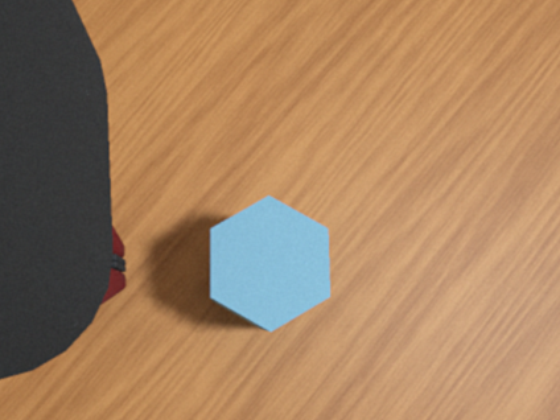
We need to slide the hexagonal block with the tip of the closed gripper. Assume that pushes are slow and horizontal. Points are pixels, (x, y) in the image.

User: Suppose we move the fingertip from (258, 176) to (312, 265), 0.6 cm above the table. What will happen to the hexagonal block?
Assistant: It slides, and turns clockwise by about 65° (seen from above).

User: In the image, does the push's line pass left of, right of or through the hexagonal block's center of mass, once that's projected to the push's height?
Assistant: Right of it

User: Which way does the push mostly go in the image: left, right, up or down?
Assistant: down
